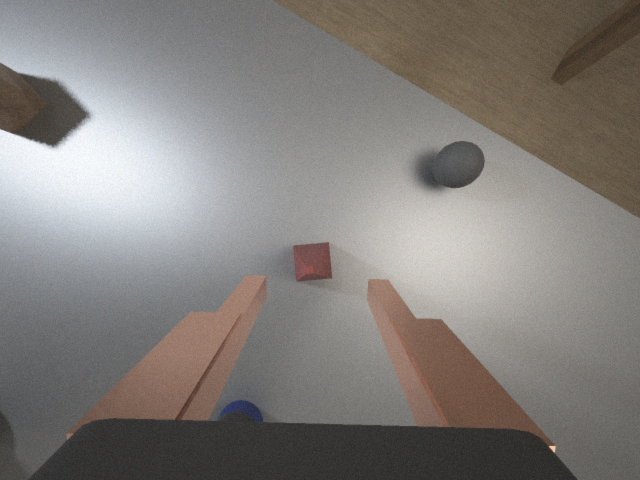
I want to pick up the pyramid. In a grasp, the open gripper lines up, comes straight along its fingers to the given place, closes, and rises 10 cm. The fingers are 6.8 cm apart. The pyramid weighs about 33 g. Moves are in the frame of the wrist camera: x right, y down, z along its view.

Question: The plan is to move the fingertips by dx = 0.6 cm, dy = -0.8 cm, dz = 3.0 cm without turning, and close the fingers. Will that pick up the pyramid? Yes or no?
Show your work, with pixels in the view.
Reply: Open fingertips: (283, 268) and (367, 270)
Their height above the table: 3.5 cm
Way in: clear.
The fingers overlap it by 3.3 cm from their tips.
Width at the pads: 2.0 cm
Once gripped, the pads press on it about 10° from head-on.
Weight: about 33 g
Center of mass: (311, 263)
The pads can hold that.
Answer: Yes

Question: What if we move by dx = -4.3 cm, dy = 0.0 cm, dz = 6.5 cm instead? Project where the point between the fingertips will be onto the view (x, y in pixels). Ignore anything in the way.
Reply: (273, 273)

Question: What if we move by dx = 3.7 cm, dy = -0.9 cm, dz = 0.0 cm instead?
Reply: (371, 274)

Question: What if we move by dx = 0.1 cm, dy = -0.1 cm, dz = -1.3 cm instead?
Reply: (318, 290)
